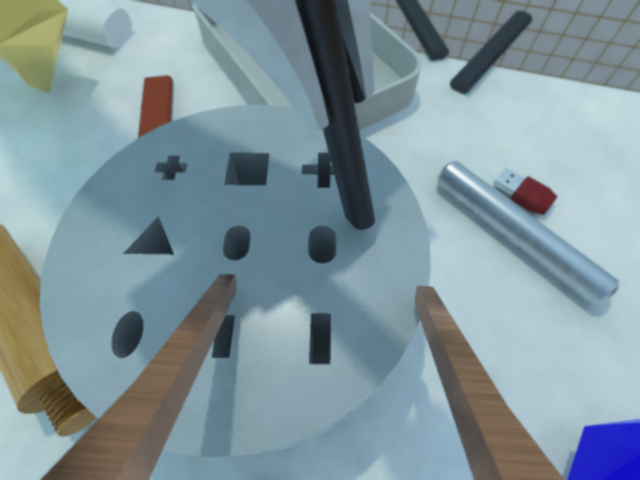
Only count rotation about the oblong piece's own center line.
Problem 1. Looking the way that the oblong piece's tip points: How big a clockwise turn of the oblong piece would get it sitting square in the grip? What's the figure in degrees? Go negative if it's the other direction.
-15

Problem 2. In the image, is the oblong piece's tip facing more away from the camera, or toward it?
Away

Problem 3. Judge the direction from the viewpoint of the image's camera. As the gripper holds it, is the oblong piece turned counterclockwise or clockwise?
Clockwise

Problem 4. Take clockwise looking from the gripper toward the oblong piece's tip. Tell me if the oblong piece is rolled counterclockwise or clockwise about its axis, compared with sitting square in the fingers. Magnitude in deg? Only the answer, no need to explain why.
Clockwise, 15°

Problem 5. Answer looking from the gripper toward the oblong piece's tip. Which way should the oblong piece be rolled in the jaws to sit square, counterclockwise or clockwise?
Counterclockwise
